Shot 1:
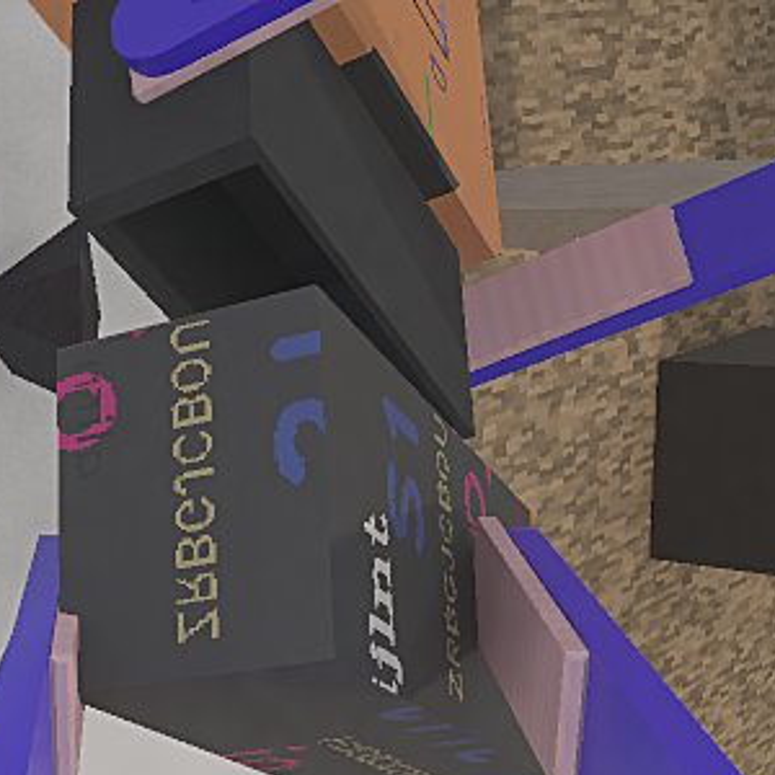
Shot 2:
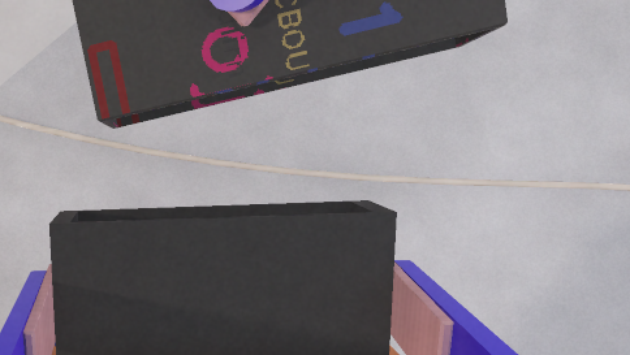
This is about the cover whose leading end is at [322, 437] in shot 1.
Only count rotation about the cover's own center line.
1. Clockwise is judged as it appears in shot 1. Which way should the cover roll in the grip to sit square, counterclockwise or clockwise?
clockwise
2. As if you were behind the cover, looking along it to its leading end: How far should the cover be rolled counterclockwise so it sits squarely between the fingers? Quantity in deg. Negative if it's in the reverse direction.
-26
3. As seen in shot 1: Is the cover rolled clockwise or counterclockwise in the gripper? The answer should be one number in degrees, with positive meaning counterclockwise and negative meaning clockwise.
+26
